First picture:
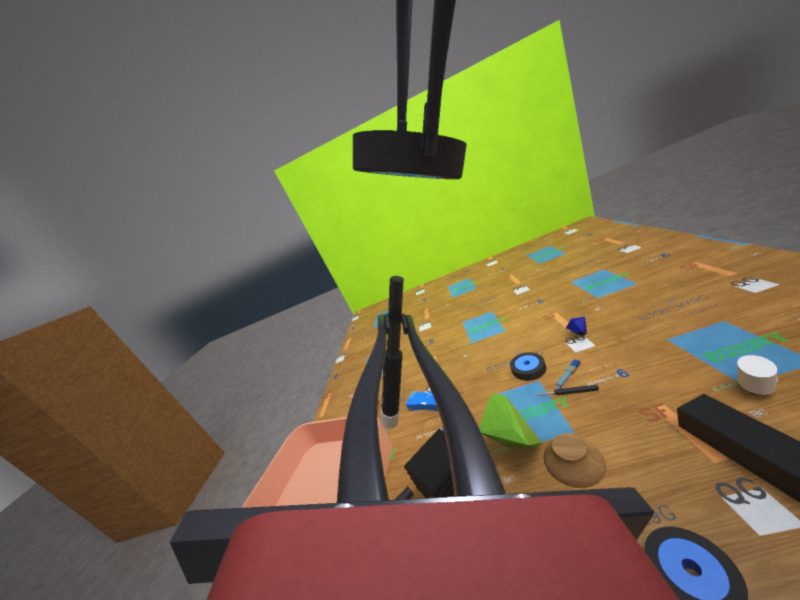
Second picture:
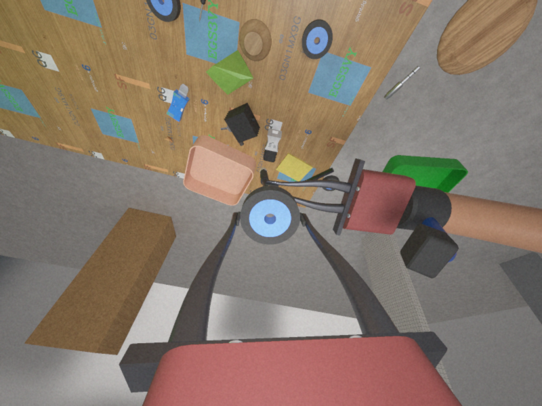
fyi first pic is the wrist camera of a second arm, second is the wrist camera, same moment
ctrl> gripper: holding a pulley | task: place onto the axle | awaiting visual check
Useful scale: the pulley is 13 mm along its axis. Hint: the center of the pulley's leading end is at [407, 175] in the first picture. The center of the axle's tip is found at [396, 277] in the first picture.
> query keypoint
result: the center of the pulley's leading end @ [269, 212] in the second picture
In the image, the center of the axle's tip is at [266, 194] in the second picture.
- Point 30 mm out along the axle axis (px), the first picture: [399, 216]
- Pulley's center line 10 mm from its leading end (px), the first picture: [409, 148]
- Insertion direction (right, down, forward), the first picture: [-0.05, 0.90, 0.43]
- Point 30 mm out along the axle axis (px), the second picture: [268, 206]
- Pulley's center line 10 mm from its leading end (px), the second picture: [270, 217]
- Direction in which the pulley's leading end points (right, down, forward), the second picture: [-0.02, -0.36, 0.93]
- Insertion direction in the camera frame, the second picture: [-0.07, -0.40, 0.91]
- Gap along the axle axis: 47 mm
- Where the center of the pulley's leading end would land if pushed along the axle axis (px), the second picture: [266, 192]
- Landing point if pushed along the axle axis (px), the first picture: [401, 277]
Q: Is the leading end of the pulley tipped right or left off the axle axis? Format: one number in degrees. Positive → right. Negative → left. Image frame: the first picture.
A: -1
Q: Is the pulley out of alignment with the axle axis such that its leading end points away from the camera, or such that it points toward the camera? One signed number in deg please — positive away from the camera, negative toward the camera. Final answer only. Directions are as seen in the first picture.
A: -4
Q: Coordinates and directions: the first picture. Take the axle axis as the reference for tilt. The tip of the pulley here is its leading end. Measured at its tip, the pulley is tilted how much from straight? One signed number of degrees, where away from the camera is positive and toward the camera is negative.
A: -4°
